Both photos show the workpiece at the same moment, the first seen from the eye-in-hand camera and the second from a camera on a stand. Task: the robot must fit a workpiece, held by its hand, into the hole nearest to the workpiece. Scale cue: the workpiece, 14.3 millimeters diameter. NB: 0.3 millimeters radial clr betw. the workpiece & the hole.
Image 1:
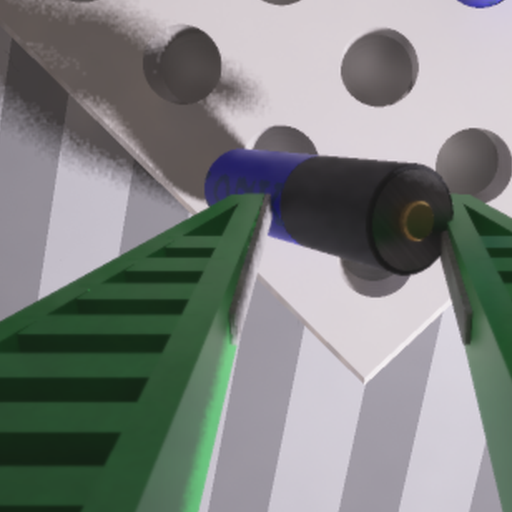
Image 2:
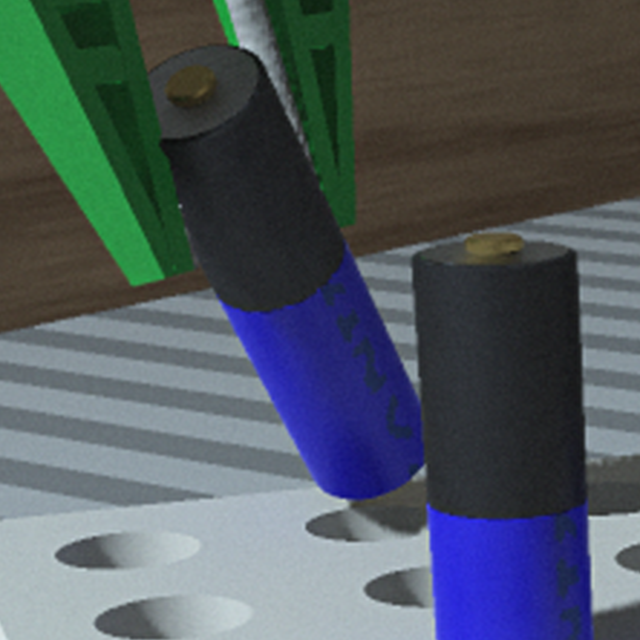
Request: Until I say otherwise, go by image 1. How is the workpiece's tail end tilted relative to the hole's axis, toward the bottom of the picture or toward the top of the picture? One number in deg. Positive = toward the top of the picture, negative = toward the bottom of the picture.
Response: 1
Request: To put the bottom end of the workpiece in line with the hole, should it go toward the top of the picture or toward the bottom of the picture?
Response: Up
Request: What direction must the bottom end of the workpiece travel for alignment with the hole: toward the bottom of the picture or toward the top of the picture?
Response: Up
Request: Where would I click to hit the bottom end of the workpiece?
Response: [239, 187]
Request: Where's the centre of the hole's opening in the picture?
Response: [280, 164]
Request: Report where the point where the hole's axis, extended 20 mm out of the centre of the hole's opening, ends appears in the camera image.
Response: [268, 173]
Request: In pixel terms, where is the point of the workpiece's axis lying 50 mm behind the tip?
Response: [413, 220]
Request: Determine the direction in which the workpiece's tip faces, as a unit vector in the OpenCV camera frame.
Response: [-0.57, -0.09, 0.82]
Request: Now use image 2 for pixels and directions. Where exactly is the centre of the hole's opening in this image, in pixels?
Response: [374, 523]
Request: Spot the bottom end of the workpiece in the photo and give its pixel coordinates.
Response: [373, 453]
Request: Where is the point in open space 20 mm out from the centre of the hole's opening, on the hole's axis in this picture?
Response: [361, 338]
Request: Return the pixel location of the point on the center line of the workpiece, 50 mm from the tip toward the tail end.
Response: [193, 91]
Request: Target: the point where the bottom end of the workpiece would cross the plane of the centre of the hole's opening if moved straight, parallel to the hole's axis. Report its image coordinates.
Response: [377, 504]
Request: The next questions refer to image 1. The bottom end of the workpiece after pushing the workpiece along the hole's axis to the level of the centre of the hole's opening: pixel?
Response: [244, 183]
